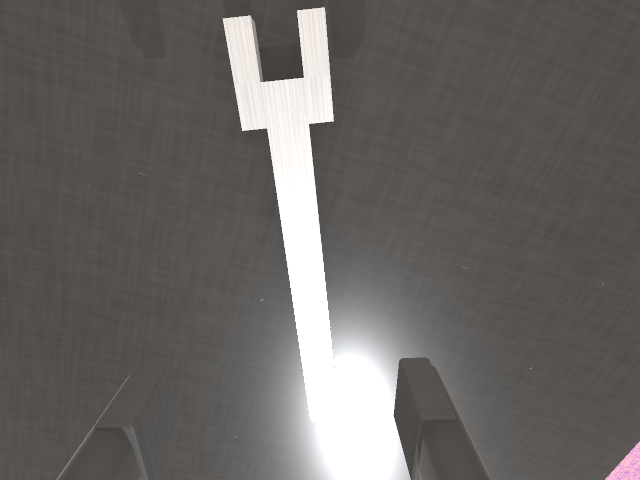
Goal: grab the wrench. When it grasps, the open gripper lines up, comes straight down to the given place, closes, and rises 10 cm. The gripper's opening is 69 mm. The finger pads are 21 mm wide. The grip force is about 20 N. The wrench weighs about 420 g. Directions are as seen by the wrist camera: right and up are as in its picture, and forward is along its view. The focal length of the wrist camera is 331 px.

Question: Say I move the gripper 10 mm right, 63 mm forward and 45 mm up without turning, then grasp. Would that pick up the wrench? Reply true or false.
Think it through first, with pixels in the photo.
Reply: Open fingertips: (250, 244) and (386, 242)
Their height above the table: 13 mm
Way in: clear.
Between the pads: nothing. They close 2 mm short of it.
Answer: false
